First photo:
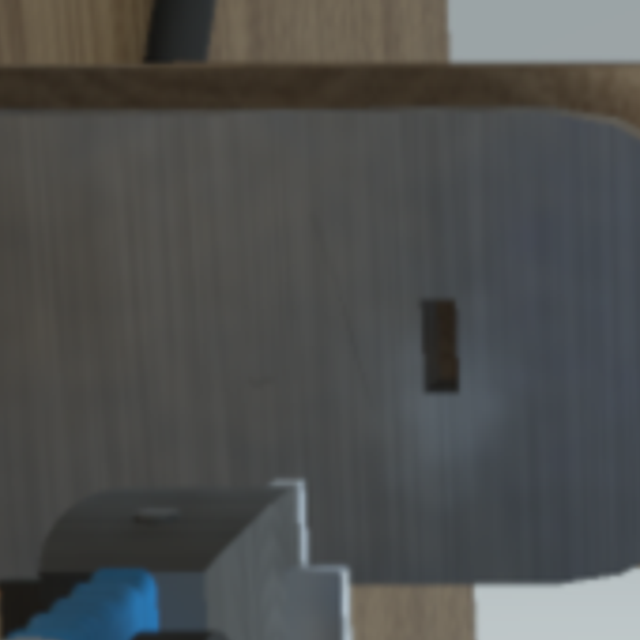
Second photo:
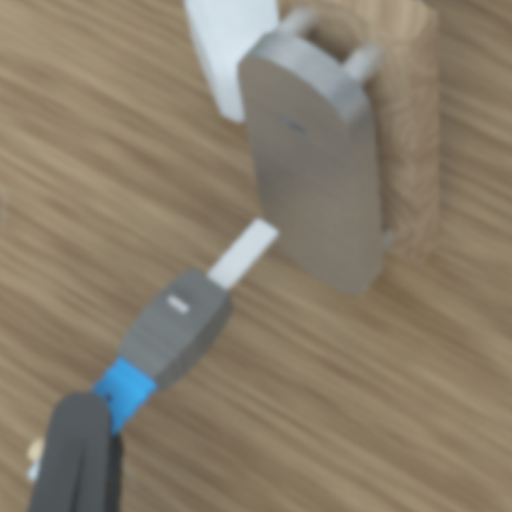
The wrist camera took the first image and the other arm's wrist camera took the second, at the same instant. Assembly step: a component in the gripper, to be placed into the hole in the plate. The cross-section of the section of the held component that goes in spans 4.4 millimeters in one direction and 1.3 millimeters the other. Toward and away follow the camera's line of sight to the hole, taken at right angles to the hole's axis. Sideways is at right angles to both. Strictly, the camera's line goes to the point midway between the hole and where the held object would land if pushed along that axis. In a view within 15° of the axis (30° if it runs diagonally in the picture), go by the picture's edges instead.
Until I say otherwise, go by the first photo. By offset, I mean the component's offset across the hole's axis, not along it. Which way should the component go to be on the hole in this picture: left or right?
right
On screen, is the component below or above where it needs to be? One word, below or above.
below
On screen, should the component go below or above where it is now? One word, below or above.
above
